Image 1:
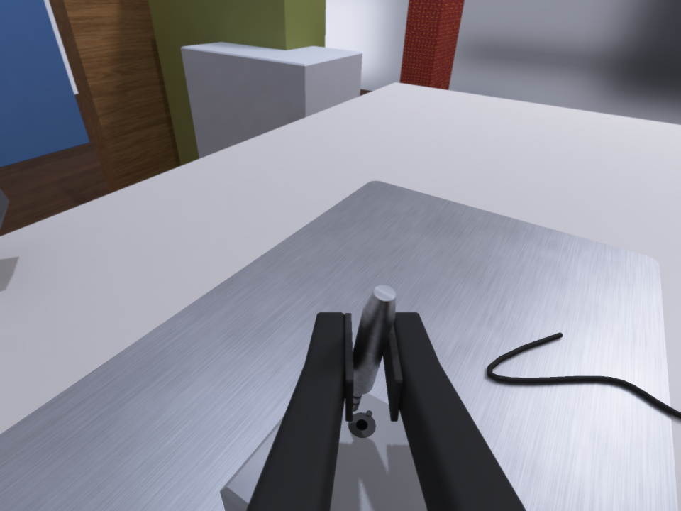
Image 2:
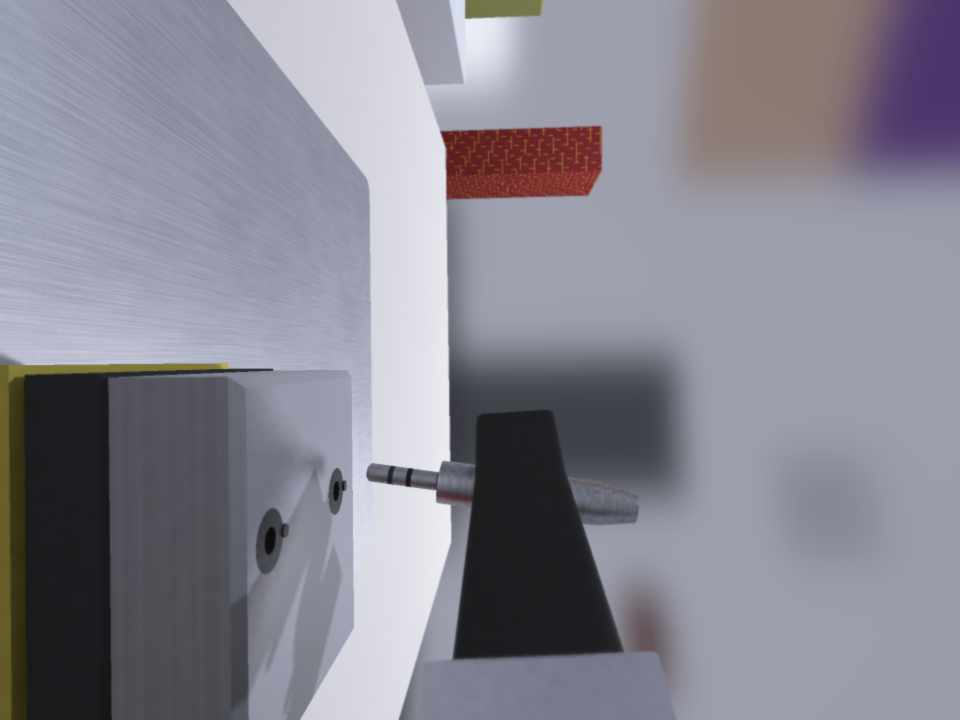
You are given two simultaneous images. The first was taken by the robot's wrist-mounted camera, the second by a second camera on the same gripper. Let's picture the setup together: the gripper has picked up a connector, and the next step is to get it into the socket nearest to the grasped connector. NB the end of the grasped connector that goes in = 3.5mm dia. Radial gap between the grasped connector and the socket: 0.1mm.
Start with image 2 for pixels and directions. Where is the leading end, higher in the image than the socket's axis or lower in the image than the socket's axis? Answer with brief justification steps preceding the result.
Leading end at (368, 471), socket at (336, 491)
Gap along the axis ≈ 6.3 mm
Pushed straight in, it lands at (335, 471)
Its miss has a component of 19.4 px up in the image
Scale that way ≈ 5.33 px/mm
Offset = 19.4 / 5.33 = 3.6 mm
=> Higher

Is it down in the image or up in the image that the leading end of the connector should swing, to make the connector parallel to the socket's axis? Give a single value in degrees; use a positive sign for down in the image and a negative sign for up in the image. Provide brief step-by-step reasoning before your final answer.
Leading end at (368, 471)
50 mm back along its center line: (632, 508)
If it were straight, that would be at (632, 471)
The difference has a component of 36.5 px down in the image
At about 5.55 px/mm, that's 36.5 / 5.55 = 6.6 mm
Its rear end leans asin(6.6 / 50) = 8° that way, so its leading end points up in the image
=> +8
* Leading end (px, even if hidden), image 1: (352, 407)
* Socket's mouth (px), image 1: (361, 424)
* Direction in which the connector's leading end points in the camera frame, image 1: [-0.13, 0.76, 0.64]
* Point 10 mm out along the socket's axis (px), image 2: (387, 491)
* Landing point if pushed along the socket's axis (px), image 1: (351, 419)
